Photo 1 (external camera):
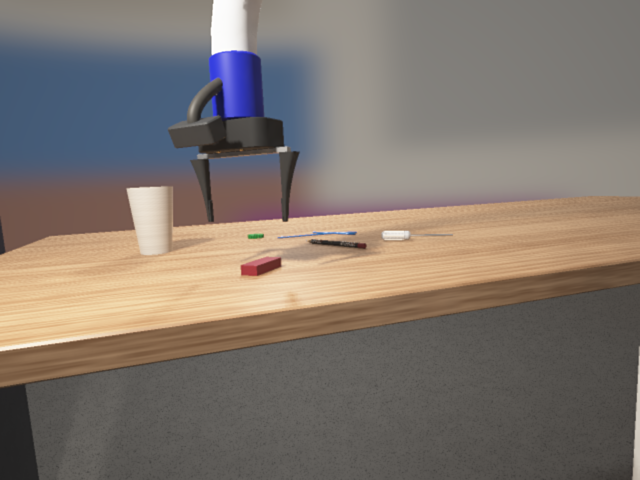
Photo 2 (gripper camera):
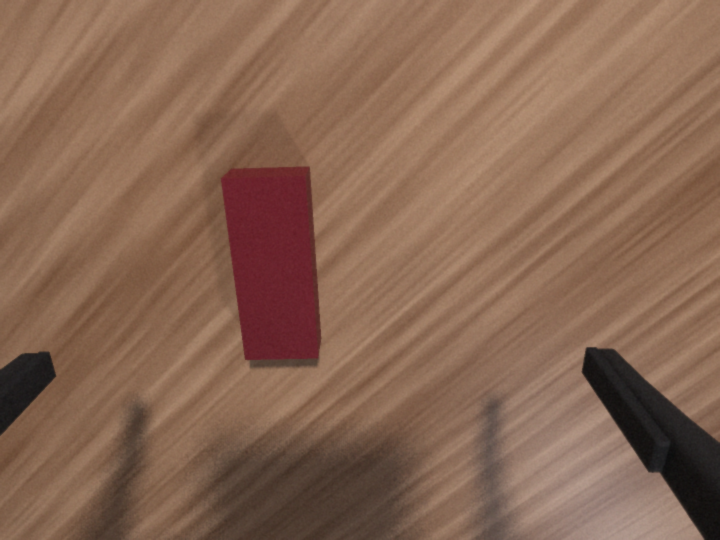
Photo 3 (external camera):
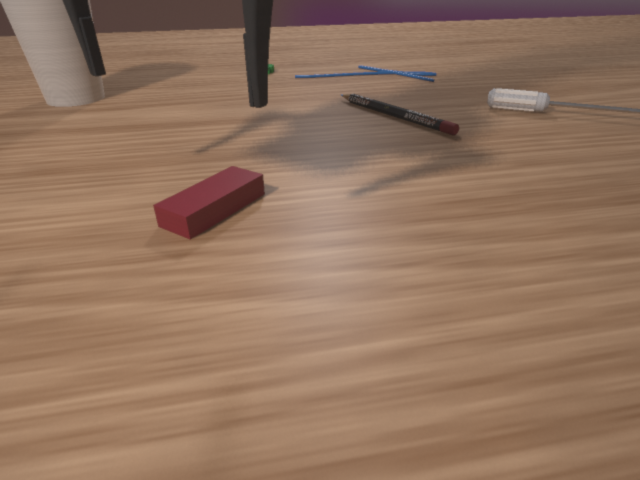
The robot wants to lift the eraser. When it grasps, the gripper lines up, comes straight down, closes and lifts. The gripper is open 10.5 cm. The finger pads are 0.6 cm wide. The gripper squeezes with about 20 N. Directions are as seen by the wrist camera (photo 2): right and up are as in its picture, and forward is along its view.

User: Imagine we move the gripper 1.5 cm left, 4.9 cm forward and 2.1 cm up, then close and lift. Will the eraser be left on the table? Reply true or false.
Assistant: false
